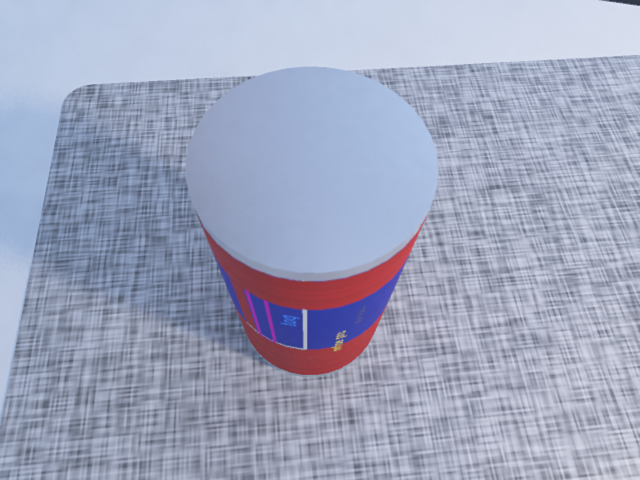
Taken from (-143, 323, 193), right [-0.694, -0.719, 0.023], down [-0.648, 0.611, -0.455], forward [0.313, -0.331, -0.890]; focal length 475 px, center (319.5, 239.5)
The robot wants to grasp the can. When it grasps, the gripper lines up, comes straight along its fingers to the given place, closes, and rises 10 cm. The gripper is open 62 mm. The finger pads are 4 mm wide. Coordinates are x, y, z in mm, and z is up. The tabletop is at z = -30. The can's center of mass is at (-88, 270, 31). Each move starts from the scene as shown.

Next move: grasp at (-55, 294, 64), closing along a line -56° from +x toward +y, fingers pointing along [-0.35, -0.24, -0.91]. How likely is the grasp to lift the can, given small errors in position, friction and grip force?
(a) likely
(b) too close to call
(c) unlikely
c

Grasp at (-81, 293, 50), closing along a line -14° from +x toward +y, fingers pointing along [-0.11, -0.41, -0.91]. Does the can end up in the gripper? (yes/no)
no
